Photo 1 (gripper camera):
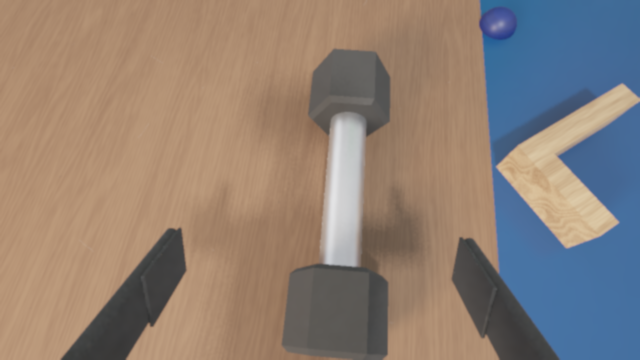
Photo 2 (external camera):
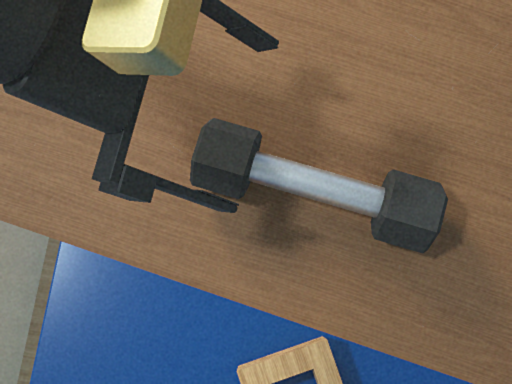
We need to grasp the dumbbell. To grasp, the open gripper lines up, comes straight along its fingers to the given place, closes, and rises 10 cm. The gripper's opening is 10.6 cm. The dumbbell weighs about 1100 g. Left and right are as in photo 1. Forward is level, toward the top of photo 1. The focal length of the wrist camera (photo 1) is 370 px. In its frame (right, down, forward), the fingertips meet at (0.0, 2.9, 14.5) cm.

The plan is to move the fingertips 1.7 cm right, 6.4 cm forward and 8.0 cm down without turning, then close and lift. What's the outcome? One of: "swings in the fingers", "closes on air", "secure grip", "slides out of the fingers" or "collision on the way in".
secure grip

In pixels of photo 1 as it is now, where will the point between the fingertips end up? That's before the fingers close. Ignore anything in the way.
(344, 183)

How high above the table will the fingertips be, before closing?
1.3 cm
